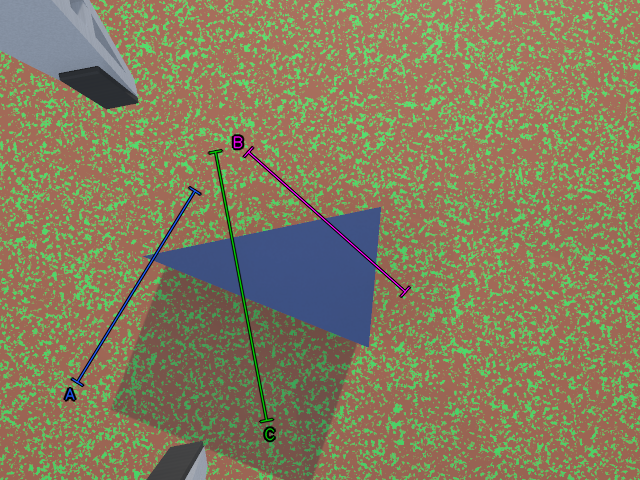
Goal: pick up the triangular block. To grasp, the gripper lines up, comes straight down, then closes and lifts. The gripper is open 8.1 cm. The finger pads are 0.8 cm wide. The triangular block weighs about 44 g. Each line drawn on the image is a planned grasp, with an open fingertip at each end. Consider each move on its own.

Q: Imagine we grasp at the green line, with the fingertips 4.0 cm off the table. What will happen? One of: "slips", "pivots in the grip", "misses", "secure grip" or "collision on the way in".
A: misses

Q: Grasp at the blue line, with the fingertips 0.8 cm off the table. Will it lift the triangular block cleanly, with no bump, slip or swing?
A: No.

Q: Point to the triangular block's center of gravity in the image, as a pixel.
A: [299, 267]
